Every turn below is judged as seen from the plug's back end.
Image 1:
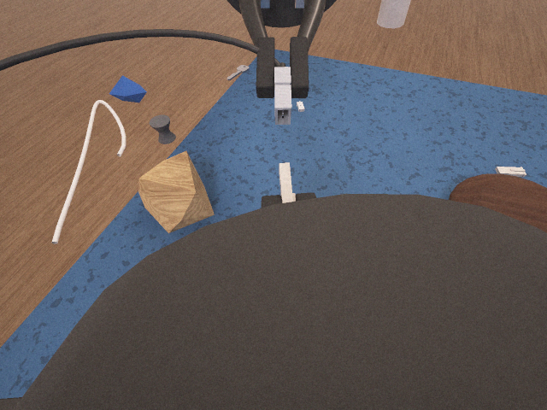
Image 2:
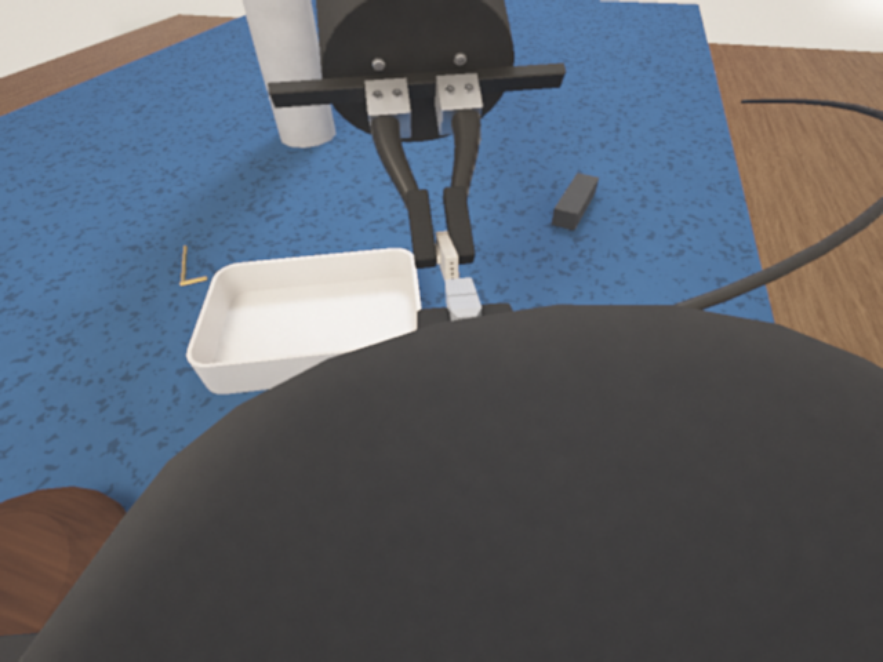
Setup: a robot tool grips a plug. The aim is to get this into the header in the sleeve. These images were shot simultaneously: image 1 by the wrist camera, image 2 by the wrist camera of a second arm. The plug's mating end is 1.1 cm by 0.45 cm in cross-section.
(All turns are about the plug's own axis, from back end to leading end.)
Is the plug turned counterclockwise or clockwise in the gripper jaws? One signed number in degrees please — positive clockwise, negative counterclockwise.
0
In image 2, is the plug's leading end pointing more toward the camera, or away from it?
toward
